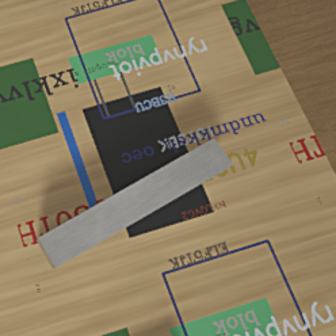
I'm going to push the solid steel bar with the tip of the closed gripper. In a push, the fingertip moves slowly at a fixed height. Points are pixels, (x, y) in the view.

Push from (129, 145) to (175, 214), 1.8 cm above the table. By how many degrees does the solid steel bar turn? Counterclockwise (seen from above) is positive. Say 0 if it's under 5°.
-35
